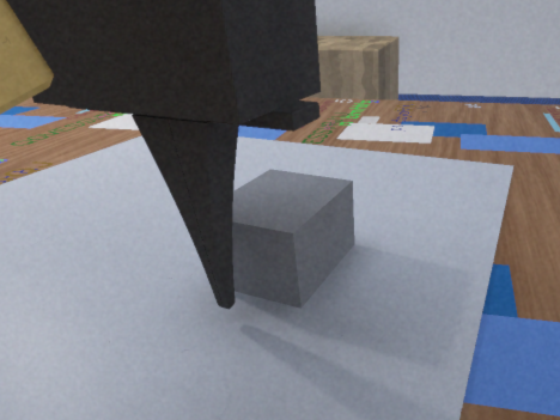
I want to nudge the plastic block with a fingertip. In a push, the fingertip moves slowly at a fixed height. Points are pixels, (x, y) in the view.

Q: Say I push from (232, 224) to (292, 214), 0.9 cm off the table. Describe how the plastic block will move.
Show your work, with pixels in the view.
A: In the view, it goes mostly right.
The center of mass is at (284, 231). Projected to the push's height, it's at (286, 249).
The push's line passes above the center of mass.
Pushing right, above the center of mass, turns it clockwise.
Answer: It slides, and turns clockwise by about 15° (seen from above).
